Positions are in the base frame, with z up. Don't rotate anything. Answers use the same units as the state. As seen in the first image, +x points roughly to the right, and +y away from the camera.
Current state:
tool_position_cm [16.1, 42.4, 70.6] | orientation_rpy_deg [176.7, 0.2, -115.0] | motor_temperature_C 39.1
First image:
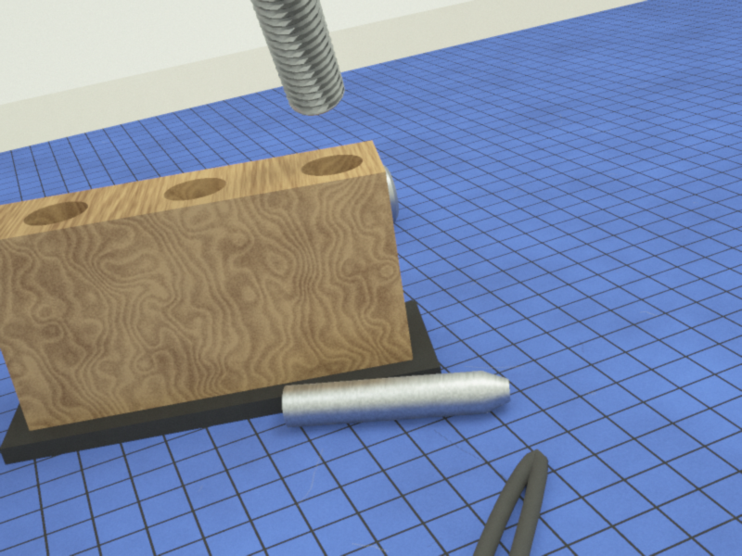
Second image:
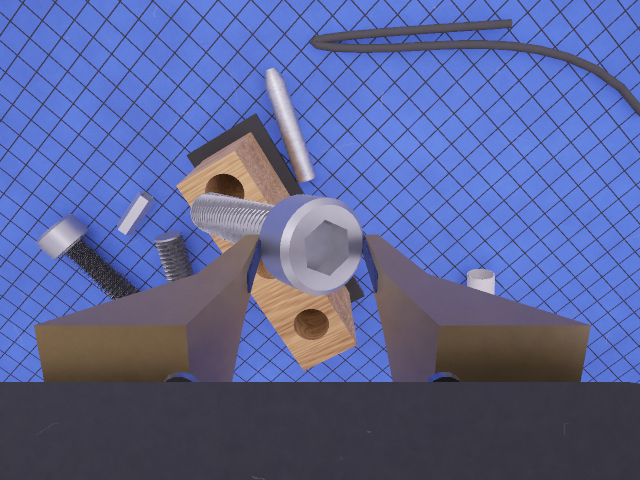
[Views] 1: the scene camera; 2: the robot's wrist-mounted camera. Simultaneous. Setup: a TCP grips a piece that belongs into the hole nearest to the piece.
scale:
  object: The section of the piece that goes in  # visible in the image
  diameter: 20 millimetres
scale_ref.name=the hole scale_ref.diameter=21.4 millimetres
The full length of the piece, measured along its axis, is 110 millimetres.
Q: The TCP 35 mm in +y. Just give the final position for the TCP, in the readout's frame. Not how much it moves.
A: [16.1, 45.9, 70.6]
